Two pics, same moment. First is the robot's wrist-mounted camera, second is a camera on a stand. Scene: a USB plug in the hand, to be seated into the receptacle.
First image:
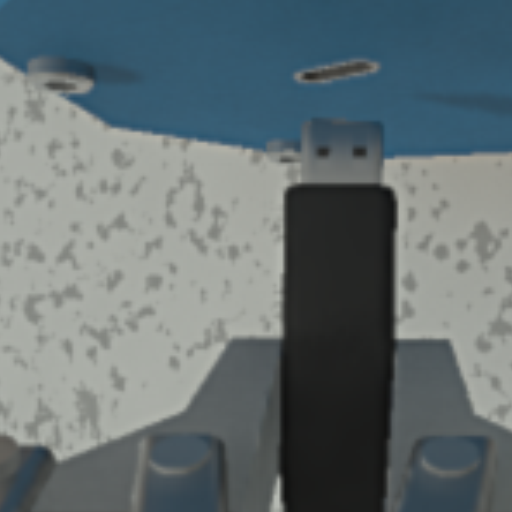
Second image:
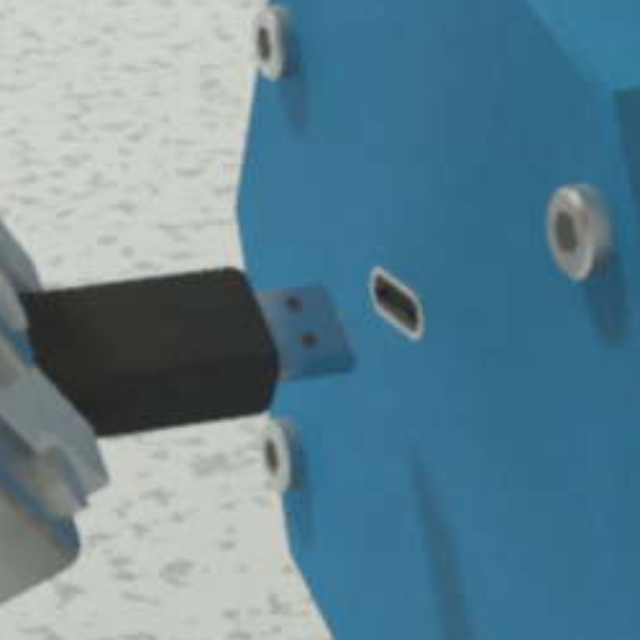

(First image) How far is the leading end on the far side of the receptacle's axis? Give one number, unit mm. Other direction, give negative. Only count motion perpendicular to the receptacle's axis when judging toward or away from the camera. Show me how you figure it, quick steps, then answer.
The first image: leading end at (342, 122), receptacle at (336, 71)
The second image: leading end at (337, 327), receptacle at (396, 303)
Let g be the gap along the axis, d the offset away from the first image's camera, and s the offset to the right in the first image
s ≈ 0.6 mm
In the first image it looks 5.1 mm out along the axis: 0.95 g + 0.31 d = 5.1
In the second image it looks 1.2 mm across the axis (down is positive): 0.55 d + 0.84 s = 1.2
Solving: g = 5.0 mm, d = 1.3 mm
=> 1.3
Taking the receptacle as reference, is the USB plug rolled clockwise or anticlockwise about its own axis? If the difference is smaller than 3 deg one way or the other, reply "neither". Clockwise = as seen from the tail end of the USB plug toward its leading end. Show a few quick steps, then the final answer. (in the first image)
Across its leading end, its midline runs from (302, 122) to (382, 122)
Matched to the receptacle, that would run from (310, 128) to (376, 117)
So it's rolled about 30° clockwise
=> Clockwise
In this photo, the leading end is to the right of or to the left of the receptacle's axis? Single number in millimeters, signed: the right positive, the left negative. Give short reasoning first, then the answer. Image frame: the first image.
Leading end at (342, 122), receptacle at (336, 71)
Gap along the axis ≈ 4.9 mm
Pushed straight in, it lands at (342, 75)
Its miss has a component of 6.3 px to the right
Scale that way ≈ 9.89 px/mm
Offset = 6.3 / 9.89 = 0.6 mm
=> 0.6
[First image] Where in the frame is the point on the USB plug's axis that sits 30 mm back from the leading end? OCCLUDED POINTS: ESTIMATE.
(338, 421)
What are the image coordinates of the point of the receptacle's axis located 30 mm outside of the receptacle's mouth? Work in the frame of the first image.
(336, 370)
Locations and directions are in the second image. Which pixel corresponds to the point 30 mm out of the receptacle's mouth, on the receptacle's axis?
(32, 356)
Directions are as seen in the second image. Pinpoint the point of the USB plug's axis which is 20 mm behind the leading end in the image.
(94, 361)
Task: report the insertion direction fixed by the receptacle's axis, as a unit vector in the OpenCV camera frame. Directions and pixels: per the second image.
[0.95, -0.08, 0.30]
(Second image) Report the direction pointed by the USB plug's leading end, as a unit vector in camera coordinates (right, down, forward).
[0.95, -0.07, 0.29]
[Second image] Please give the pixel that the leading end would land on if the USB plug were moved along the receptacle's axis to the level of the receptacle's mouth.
(395, 318)
